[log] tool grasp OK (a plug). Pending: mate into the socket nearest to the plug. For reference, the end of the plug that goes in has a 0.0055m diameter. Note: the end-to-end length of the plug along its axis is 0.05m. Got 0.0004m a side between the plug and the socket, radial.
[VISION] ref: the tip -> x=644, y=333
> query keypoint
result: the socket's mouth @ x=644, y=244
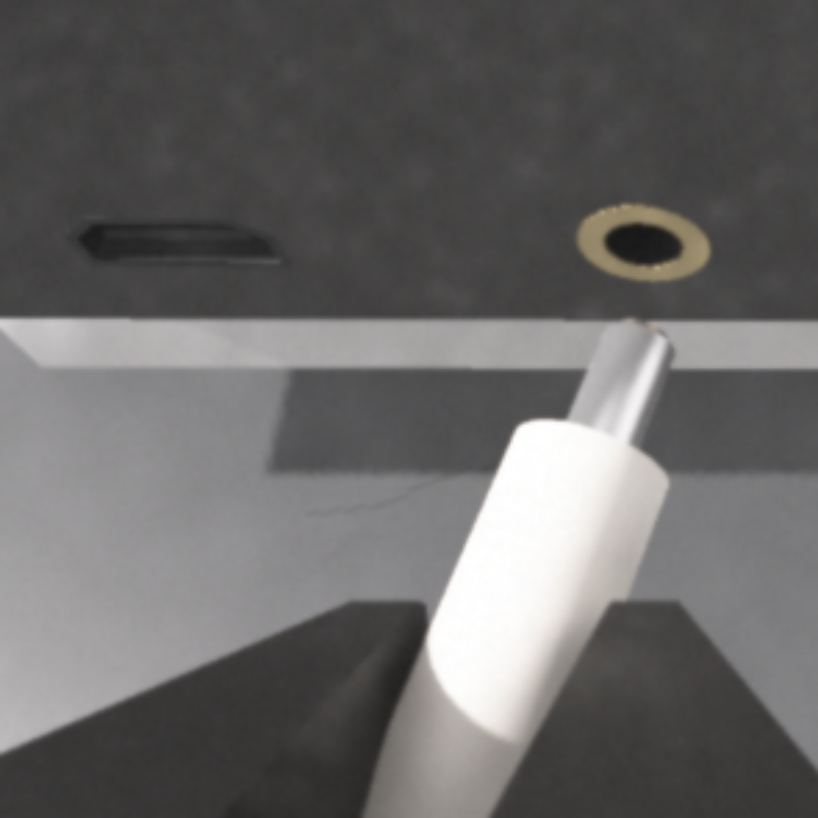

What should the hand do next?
Tilt the plug's tail end 14° right and 4° to the near side, pivoting on its tip. Shift the plug 0.7 mm left. Then slide it straight in.

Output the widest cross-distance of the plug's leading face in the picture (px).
52

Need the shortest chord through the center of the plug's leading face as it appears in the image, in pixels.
22

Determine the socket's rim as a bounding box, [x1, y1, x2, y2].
[603, 221, 684, 266]

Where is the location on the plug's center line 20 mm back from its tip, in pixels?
x=546, y=575

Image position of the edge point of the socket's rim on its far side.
x=641, y=266

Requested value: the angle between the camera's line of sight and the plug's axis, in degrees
64

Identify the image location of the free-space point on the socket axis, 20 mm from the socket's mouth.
x=618, y=476

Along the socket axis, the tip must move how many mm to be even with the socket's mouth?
8.1 mm

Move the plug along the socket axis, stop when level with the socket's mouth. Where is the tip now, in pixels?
x=653, y=244

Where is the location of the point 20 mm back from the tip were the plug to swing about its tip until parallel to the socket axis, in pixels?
x=617, y=583
